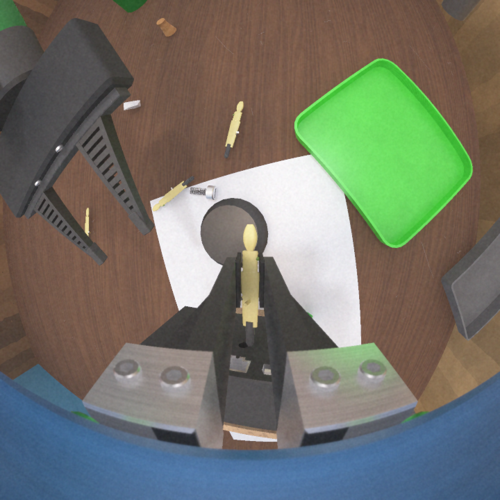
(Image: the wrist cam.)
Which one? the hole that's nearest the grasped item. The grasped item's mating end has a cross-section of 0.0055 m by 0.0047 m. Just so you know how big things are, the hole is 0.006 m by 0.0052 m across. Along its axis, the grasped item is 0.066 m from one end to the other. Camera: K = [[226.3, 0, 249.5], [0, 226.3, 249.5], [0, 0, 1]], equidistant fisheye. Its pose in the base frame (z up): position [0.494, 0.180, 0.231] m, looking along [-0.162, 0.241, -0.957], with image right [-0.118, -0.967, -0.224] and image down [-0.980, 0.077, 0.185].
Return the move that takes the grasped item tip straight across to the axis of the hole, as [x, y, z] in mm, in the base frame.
[0.5, 3.7, 0.4]
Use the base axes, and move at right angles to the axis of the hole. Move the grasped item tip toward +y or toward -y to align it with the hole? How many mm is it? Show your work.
Move to the right ≈ -3.8 mm, along [-0.13, -0.96, -0.24]
Move away from the viewer ≈ 0.5 mm, along [0.03, 0.23, -0.97]
y: -3.8 × -0.96 + 0.5 × 0.23 = 3.8 mm
=> 3.8 mm +y
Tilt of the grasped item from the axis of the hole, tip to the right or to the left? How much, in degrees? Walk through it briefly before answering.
Tip at [249, 345]
50 mm back along its center line: [250, 256]
If it were straight, that would be at [250, 258]
The difference has a component of 0.4 px to the left
At about 2.03 px/mm, that's 0.4 / 2.03 = 0.2 mm
Its tail end leans asin(0.2 / 50) = 0° that way
=> 0°
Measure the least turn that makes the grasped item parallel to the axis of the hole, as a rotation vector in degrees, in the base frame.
[-1, -5, -2]
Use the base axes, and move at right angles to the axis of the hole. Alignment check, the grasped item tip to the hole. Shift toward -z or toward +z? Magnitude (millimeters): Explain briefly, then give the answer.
Move to the right ≈ -3.8 mm, along [-0.13, -0.96, -0.24]
Move away from the viewer ≈ 0.5 mm, along [0.03, 0.23, -0.97]
z: -3.8 × -0.24 + 0.5 × -0.97 = 0.4 mm
=> 0.4 mm +z
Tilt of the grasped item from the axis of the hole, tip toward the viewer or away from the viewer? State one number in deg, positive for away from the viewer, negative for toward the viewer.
-6
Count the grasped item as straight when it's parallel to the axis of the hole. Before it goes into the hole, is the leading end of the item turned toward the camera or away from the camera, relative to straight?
toward
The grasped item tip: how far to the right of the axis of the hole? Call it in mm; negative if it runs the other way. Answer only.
+3.8
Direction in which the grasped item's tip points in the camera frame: [0.00, 1.00, 0.10]
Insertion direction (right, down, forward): [-0.01, 0.98, 0.19]
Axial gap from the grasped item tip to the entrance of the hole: 0.3 mm
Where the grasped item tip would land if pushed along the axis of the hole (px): [249, 345]
